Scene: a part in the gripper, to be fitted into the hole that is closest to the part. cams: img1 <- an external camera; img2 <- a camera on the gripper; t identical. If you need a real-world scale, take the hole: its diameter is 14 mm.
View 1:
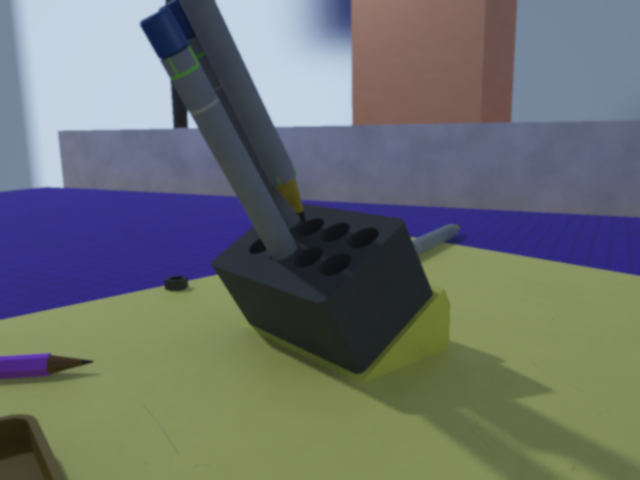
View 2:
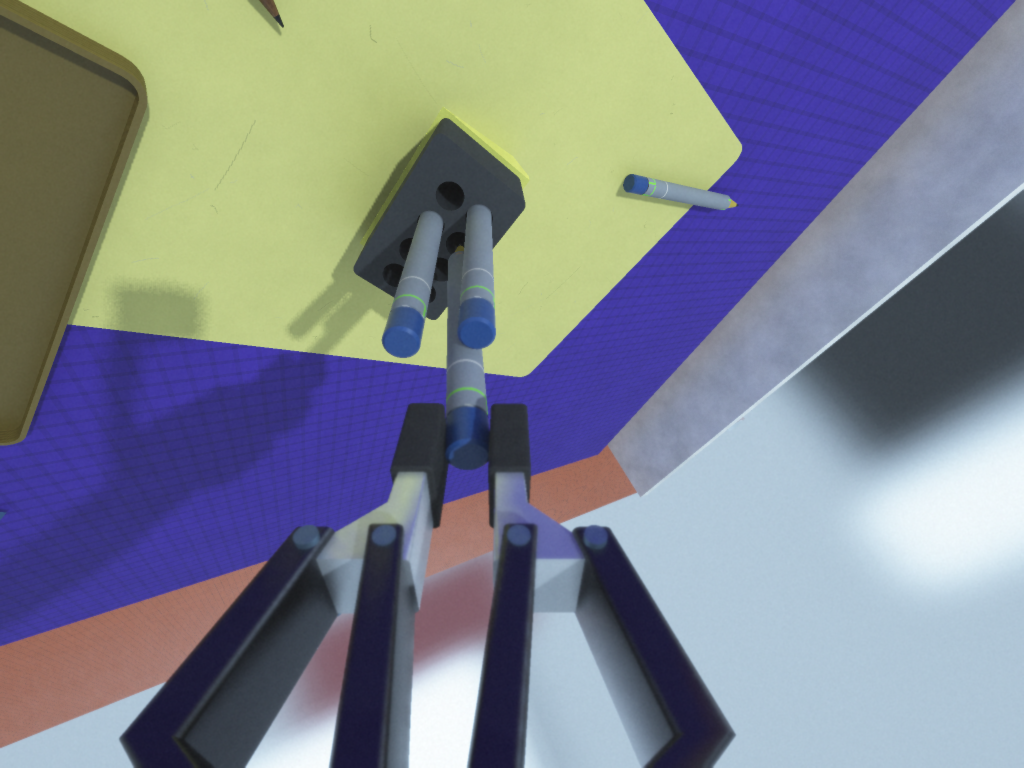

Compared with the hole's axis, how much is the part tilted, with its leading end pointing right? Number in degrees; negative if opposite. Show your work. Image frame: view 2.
Leading end at (460, 244)
50 mm back along its center line: (462, 290)
If it were straight, that would be at (455, 290)
The difference has a component of 6.2 px right
At about 2.34 px/mm, that's 6.2 / 2.34 = 2.6 mm
Its tail end leans asin(2.6 / 50) = 3° that way, so its leading end points left
Final answer: -3
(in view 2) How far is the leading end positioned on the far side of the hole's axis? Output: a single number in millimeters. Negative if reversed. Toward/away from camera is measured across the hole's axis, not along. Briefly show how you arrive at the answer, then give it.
View 2: leading end at (460, 244), hole at (459, 245)
View 1: leading end at (304, 221), hole at (310, 227)
Let g be the gap along the axis, d the offset away from view 2's camera, and s the offset to the right in view 2
s ≈ 0.5 mm
In view 2 it looks -0.2 mm out along the axis: 0.38 g + 0.93 d = -0.2
In view 1 it looks 3.6 mm out along the axis: 0.89 g - 0.23 d + 0.39 s = 3.6
Solving: g = 3.4 mm, d = -1.6 mm
Final answer: -1.6
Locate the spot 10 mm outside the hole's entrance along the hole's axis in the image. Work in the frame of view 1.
(301, 209)
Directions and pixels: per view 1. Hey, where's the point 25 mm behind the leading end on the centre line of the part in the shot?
(281, 174)
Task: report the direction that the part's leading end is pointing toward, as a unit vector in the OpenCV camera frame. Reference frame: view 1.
[0.39, 0.81, 0.43]
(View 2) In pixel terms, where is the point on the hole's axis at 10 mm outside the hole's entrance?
(458, 252)
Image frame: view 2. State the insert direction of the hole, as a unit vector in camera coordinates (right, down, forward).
[-0.05, -0.63, 0.78]
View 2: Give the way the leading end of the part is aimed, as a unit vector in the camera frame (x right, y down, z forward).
[-0.10, -0.63, 0.77]
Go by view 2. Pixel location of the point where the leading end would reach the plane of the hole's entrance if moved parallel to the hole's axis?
(460, 242)
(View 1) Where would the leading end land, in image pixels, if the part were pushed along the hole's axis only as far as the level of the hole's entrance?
(307, 227)
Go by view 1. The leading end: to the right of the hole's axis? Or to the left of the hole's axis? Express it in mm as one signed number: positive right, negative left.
-1.1
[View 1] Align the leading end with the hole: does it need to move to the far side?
No
